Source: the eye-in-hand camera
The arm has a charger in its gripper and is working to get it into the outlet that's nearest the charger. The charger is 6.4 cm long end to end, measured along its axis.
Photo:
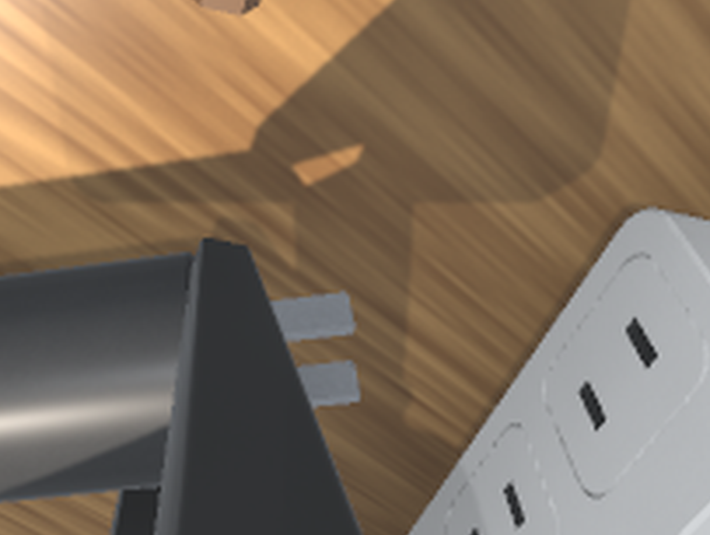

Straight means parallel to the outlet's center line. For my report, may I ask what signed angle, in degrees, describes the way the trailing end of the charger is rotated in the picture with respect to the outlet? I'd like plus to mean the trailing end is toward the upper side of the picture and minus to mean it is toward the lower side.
-18°
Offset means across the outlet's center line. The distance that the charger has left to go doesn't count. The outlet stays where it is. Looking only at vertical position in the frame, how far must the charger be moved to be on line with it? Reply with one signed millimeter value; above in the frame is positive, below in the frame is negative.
+3 mm
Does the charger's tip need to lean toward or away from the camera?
It needs to lean away from the camera.
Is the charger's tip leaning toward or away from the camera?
It's leaning toward the camera.
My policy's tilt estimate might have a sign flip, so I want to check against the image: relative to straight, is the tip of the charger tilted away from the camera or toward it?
The tip is tilted toward the camera.
